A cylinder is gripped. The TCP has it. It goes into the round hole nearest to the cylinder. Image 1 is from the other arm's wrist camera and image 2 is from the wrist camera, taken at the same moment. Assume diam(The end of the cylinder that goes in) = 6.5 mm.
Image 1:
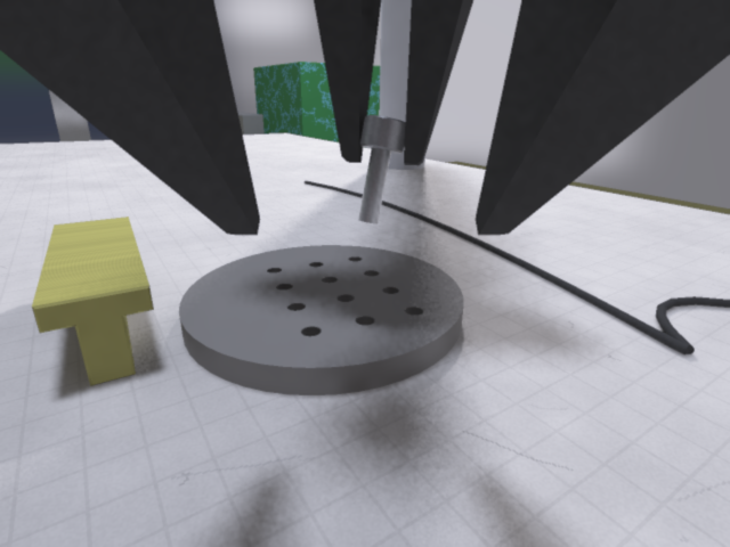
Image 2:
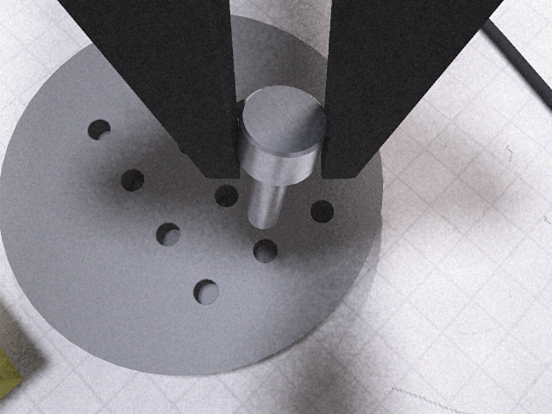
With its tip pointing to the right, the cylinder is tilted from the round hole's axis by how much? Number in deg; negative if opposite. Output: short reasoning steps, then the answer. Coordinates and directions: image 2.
Tip at (263, 215)
30 mm back along its center line: (282, 126)
If it were straight, that would be at (256, 161)
The difference has a component of 26.3 px to the right
At about 6.58 px/mm, that's 26.3 / 6.58 = 4.0 mm
Its upper end leans asin(4.0 / 30) = 8° that way, so its tip points to the left
Answer: -8
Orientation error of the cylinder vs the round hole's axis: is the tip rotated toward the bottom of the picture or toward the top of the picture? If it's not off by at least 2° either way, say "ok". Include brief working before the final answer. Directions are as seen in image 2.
Tip at (263, 215)
30 mm back along its center line: (282, 126)
If it were straight, that would be at (256, 161)
The difference has a component of 36.8 px toward the top of the picture
At about 6.07 px/mm, that's 36.8 / 6.07 = 6.1 mm
Its upper end leans asin(6.1 / 30) = 12° that way, so its tip points toward the bottom of the picture
Answer: Down
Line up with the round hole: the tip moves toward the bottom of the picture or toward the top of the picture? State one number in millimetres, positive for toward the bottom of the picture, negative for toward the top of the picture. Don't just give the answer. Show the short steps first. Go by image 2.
Tip at (263, 215), round hole at (265, 250)
Gap along the axis ≈ 35.9 mm
Pushed straight in, it lands at (267, 249)
Its miss has a component of 1.0 px toward the top of the picture
Scale that way ≈ 3.55 px/mm
Offset = 1.0 / 3.55 = 0.3 mm
Answer: +0.3
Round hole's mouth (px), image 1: (365, 320)
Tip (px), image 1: (368, 221)
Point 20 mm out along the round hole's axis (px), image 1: (365, 267)
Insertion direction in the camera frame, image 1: [-0.01, 0.94, 0.35]
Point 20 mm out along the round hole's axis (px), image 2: (262, 234)
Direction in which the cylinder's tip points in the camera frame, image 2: [-0.13, 0.47, 0.87]
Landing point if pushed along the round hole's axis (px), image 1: (366, 320)
